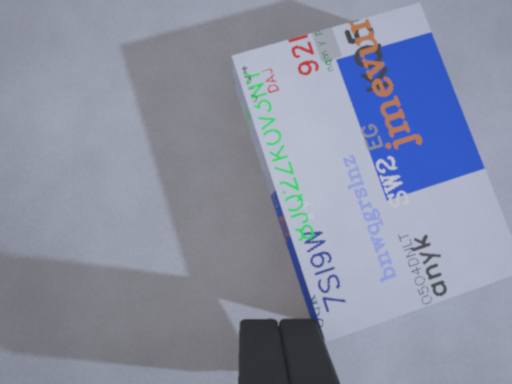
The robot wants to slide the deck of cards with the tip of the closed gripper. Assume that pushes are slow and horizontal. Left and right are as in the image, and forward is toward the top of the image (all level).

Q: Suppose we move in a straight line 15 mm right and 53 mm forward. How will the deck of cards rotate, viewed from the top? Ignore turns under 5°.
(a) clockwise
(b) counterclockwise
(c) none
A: c

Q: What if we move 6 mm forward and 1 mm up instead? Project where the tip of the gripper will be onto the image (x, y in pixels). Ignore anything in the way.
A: (277, 335)

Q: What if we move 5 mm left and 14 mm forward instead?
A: (257, 307)
